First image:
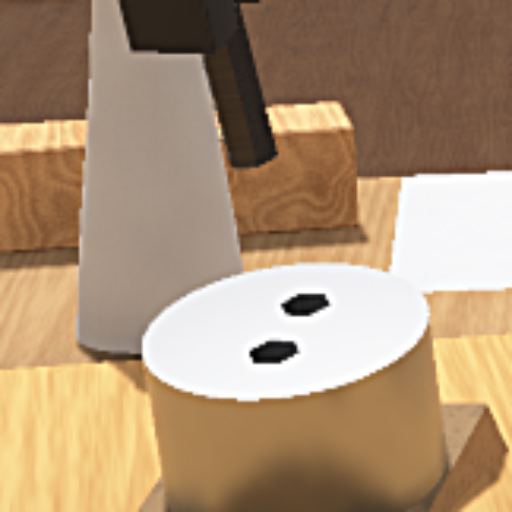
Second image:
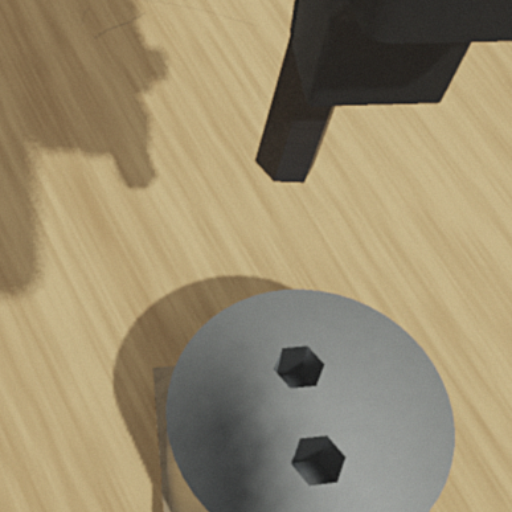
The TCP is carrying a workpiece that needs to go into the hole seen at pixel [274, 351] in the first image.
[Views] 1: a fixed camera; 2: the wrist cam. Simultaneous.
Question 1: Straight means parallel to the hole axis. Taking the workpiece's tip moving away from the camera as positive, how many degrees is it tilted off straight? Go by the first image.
-2.8°

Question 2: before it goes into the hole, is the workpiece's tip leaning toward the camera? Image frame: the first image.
yes

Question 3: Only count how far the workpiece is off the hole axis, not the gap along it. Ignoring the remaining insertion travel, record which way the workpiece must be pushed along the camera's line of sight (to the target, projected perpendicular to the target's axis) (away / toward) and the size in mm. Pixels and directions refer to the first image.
Away, 10.2 mm

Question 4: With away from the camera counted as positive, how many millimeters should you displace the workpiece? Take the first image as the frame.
10.2 mm

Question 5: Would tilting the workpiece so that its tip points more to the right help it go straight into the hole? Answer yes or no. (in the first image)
no

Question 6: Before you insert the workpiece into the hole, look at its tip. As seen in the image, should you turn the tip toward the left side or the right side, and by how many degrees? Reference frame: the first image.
The left side, 5.6 degrees

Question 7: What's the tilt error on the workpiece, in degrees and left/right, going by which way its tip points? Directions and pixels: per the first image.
5.6° right

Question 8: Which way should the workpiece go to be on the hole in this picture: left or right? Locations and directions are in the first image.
left
